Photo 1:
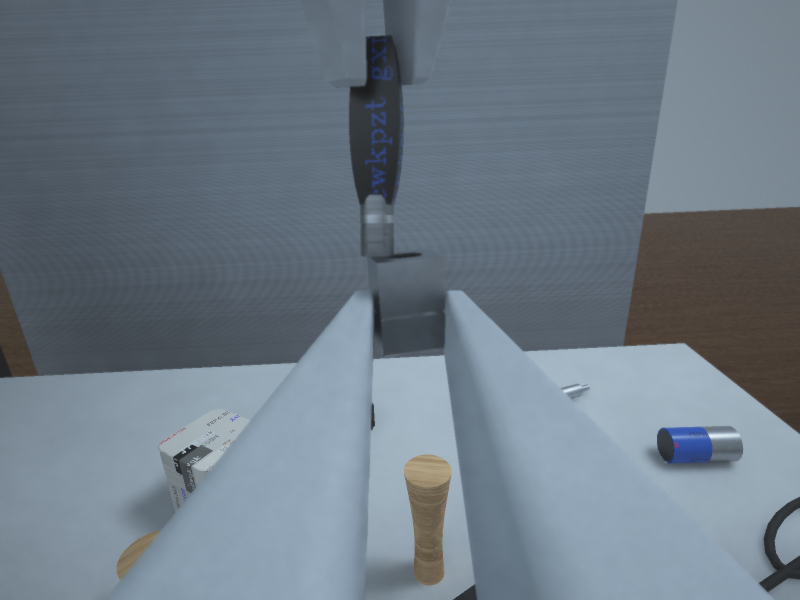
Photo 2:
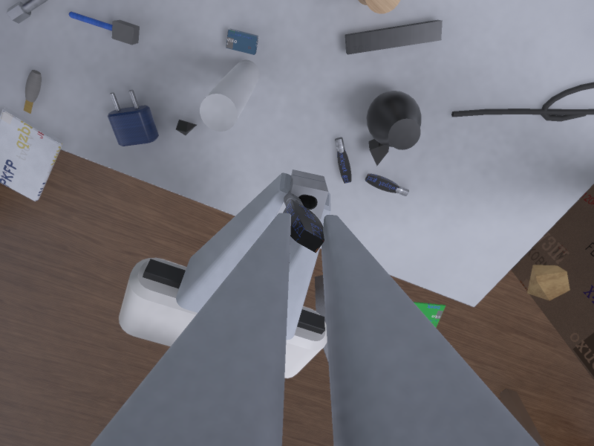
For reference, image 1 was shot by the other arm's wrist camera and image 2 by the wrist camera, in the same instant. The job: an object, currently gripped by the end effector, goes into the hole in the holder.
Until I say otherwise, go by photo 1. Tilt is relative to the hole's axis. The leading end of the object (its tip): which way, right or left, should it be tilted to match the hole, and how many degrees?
Right, 4°
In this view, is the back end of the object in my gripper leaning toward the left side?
No
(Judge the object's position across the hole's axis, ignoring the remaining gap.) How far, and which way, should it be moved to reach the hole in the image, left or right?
7 mm right
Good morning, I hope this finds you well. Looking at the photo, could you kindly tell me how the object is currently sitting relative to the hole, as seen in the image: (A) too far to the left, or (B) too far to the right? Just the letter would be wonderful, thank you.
A
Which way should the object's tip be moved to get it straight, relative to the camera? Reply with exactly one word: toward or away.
away
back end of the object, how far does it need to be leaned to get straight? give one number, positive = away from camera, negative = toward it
-8°
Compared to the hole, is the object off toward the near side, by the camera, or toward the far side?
Toward the near side, 2 mm.
